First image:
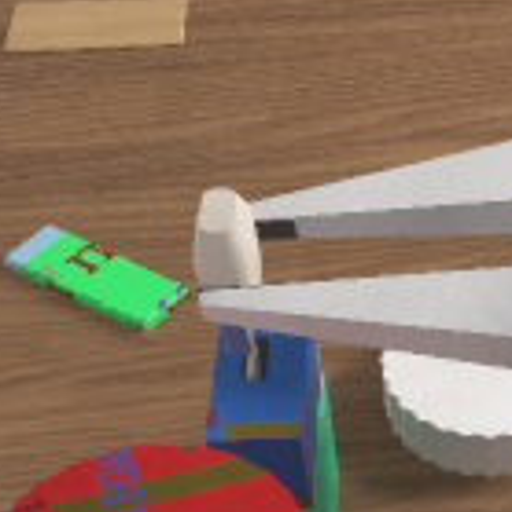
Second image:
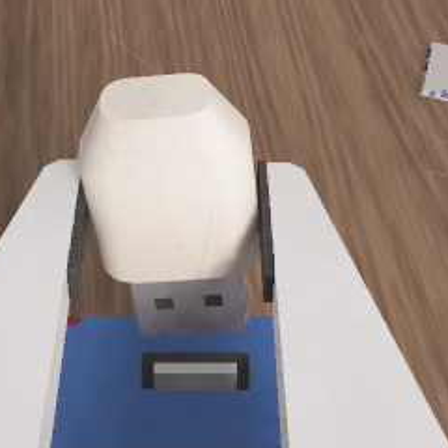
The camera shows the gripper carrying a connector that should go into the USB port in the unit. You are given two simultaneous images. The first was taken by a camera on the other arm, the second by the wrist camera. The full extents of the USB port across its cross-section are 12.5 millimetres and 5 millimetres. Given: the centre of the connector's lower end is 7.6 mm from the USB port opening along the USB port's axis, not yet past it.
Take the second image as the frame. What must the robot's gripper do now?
Swing the connector's back end 7° right, pivoting on its bottom. Shift the connector 1.3 mm to the near side. Then guide it straight in.
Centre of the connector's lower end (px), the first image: (243, 330)
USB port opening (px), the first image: (255, 358)
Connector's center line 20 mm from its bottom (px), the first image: (228, 259)
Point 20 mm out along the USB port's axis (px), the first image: (241, 281)
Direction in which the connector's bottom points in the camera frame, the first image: [-0.04, 0.60, 0.80]
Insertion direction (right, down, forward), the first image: [-0.02, 0.69, 0.72]
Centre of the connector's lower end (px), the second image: (195, 318)
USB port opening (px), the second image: (195, 370)
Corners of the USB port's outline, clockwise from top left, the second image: (141, 351), (248, 352), (251, 390), (140, 389)
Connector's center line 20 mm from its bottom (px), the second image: (172, 192)
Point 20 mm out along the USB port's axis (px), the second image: (197, 251)
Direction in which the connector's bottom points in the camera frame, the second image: [0.12, 0.82, 0.57]
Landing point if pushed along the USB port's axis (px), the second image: (194, 360)
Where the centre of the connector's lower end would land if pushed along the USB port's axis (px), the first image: (248, 359)
